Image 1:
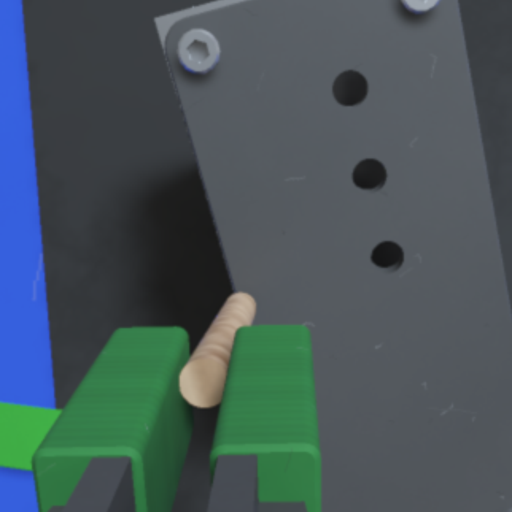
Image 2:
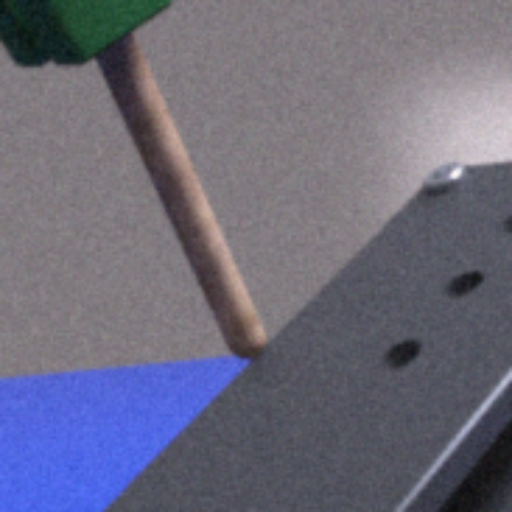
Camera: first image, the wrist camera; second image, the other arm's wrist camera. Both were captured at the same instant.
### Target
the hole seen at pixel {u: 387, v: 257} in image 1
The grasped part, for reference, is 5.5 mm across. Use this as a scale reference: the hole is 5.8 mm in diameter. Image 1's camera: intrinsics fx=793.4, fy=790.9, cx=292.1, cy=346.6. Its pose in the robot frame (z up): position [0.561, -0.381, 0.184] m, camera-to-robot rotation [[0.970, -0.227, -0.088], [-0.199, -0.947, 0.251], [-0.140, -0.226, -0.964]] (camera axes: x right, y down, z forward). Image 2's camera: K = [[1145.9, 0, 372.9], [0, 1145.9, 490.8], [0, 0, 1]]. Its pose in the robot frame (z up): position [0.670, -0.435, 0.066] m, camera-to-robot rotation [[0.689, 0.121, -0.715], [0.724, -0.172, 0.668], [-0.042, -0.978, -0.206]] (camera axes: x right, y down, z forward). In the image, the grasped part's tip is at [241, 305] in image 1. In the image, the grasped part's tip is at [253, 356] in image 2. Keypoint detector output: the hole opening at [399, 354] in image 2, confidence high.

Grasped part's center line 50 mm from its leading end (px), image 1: [209, 371]
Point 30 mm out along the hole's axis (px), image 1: [411, 306]
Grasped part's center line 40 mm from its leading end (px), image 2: [127, 75]
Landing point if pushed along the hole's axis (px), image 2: [254, 357]
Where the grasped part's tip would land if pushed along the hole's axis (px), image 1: [241, 305]
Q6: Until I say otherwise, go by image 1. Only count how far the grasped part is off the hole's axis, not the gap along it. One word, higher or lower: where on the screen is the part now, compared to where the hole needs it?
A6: lower
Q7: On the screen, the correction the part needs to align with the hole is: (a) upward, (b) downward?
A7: (a) upward
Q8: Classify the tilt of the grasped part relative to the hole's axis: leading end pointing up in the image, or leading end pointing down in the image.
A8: Down
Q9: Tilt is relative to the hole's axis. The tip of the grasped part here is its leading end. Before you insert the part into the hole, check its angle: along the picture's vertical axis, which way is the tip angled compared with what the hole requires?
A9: Down
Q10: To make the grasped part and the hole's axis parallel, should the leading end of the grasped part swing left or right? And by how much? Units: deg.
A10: 0 degrees
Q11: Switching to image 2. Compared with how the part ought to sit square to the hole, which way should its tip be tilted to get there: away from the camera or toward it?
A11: Away from the camera
